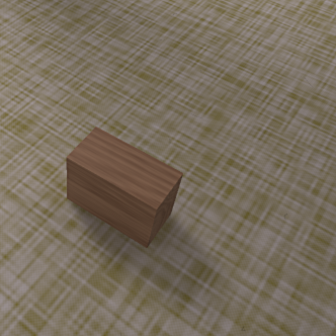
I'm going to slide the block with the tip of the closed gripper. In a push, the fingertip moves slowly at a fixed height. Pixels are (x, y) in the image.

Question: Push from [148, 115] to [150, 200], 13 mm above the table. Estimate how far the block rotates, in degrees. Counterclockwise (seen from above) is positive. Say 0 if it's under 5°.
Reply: -35

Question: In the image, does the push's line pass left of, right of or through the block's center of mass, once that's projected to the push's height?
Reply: Right of it

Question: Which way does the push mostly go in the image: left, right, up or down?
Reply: down
